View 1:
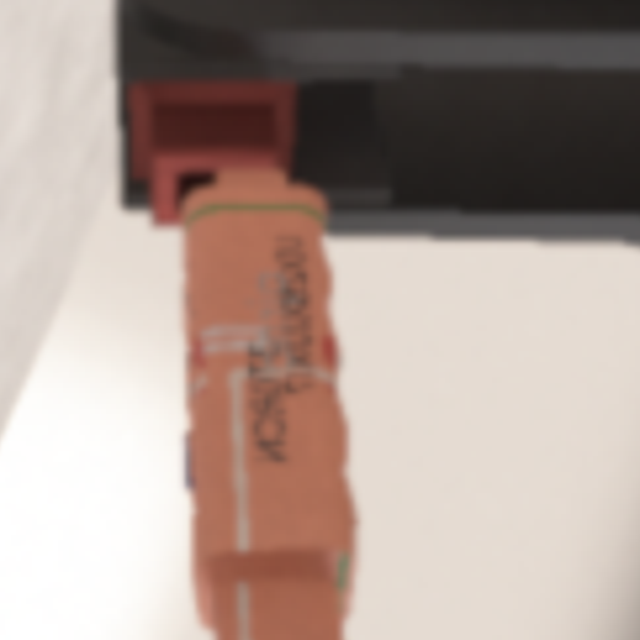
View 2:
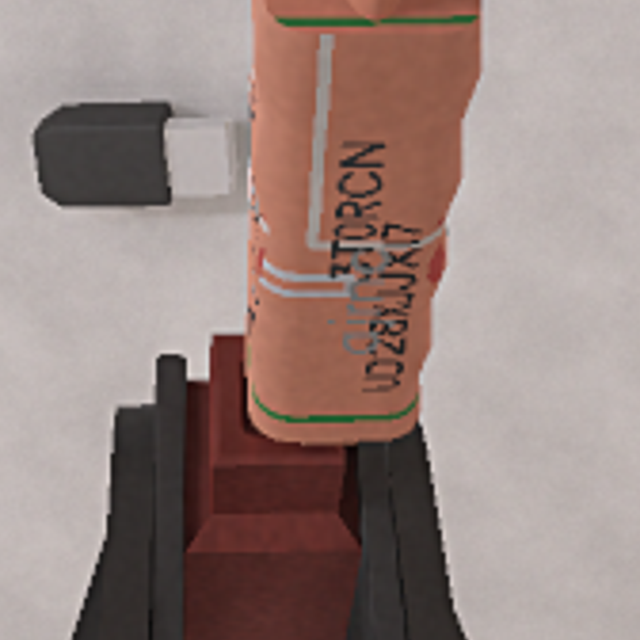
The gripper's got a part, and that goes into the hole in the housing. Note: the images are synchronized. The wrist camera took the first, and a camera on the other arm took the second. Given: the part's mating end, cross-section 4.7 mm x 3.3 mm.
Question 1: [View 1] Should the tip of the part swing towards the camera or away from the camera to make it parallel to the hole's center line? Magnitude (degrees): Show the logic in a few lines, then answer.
If it were straight, the part would be seen about 42° from end-on
It's seen about 44° from end-on
Its tail end leans 44 - 42 = 2° away from the camera, so its tip points towards the camera
Answer: Away, 2°
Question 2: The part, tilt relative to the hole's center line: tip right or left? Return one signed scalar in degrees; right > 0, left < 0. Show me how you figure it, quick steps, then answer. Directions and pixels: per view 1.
Tip at (249, 187)
30 mm back along its center line: (272, 542)
If it were straight, that would be at (262, 533)
The difference has a component of 10.6 px right
At about 17.38 px/mm, that's 10.6 / 17.38 = 0.6 mm
Its tail end leans asin(0.6 / 30) = 1° that way, so its tip points left
Answer: -1
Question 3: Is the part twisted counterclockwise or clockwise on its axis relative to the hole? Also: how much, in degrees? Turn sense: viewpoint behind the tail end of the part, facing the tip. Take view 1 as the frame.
Clockwise, 1°
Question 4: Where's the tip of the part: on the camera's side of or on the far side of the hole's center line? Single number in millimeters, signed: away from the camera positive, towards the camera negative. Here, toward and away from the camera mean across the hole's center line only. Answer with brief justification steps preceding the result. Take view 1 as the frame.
View 1: tip at (249, 187), hole at (213, 194)
View 2: tip at (326, 408), hole at (275, 392)
Let g be the gap along the axis, d the offset away from view 1's camera, and s the offset to the right in view 1
s ≈ 2.5 mm
In view 1 it looks -0.5 mm out along the axis: 0.67 g + 0.74 d - 0.01 s = -0.5
In view 2 it looks 3.0 mm across the axis (right is positive): -0.99 d + 0.16 s = 3.0
Solving: g = 2.2 mm, d = -2.6 mm
Answer: -2.6
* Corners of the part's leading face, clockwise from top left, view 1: (216, 169), (284, 169), (282, 204), (215, 204)
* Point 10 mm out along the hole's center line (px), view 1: (215, 293)
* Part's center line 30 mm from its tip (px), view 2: (362, 22)
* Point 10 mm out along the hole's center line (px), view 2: (285, 288)
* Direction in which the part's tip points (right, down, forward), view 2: [-0.02, 0.74, 0.67]
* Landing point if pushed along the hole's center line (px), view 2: (323, 429)
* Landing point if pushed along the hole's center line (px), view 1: (248, 166)
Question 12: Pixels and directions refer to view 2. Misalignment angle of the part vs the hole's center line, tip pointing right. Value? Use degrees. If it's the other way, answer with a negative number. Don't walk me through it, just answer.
1
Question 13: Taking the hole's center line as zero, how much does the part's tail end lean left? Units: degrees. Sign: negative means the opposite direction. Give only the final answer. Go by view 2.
1
